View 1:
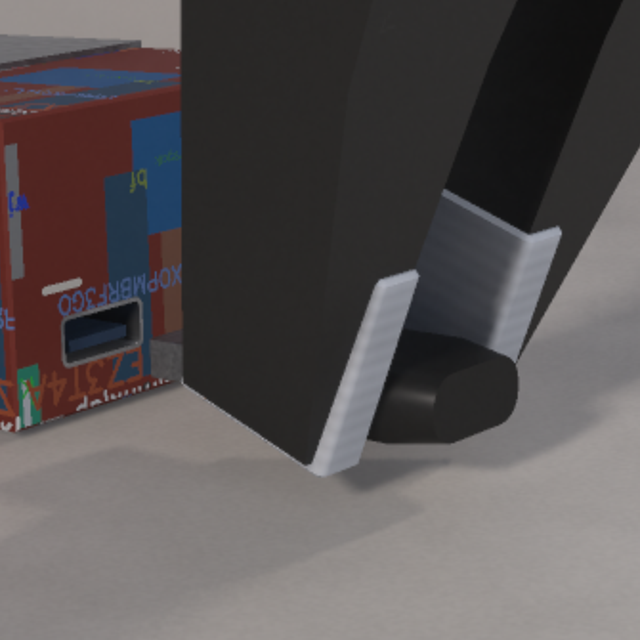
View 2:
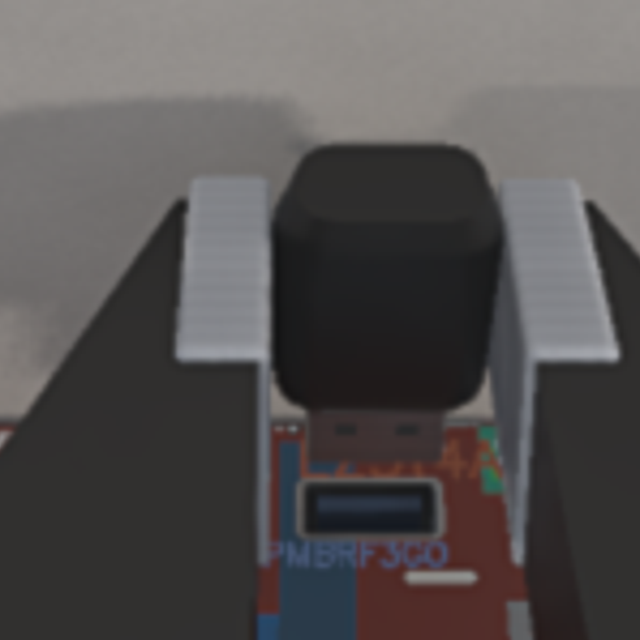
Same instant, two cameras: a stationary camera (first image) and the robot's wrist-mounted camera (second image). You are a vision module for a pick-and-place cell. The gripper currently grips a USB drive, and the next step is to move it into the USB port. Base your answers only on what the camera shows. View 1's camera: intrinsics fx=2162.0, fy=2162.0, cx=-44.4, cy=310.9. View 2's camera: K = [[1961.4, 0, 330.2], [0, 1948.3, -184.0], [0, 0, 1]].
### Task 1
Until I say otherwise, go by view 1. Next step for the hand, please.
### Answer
It's lined up and straight, so slide it straight in.
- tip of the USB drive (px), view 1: (185, 346)
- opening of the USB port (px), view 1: (102, 331)
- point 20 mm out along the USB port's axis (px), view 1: (233, 355)
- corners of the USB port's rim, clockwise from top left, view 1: (63, 321), (138, 300), (140, 342), (65, 364)
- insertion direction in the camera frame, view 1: [-0.67, -0.12, 0.73]
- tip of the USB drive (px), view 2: (373, 439)
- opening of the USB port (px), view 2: (370, 508)
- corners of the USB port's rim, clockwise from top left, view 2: (302, 482), (436, 482), (439, 534), (302, 535)
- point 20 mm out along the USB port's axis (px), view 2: (377, 398)
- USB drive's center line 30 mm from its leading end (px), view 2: (386, 247)
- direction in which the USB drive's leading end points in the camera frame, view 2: [-0.02, 0.72, 0.69]
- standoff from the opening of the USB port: 12.7 mm
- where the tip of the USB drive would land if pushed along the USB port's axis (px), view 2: (368, 508)
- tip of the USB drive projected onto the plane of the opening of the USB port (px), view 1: (103, 332)
